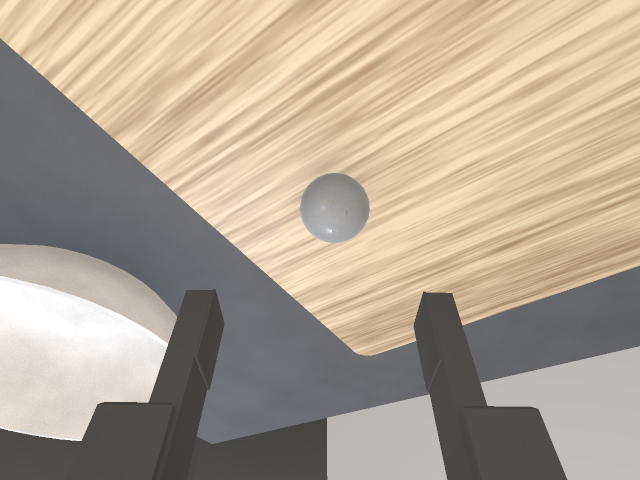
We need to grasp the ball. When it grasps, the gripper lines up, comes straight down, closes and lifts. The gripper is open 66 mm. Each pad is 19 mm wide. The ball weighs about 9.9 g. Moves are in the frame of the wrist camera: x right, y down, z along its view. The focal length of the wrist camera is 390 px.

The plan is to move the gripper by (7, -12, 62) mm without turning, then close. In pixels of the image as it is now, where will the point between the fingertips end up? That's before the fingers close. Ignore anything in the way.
(333, 261)

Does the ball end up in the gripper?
No.
